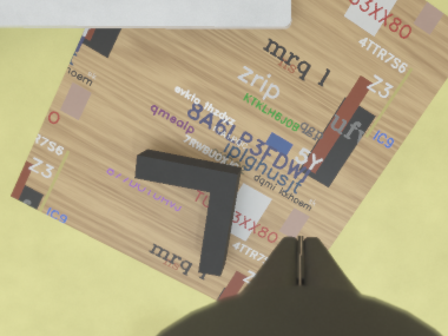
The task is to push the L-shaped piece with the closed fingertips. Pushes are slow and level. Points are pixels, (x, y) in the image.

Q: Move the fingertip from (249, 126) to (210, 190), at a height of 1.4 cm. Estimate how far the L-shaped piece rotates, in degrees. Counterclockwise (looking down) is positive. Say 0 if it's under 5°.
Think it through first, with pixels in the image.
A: In the image, it goes mostly down.
The center of mass is at (203, 201).
The push's line passes through the center of mass.
Pushing down, through the center of mass, slides it with almost no turn.
Answer: 0
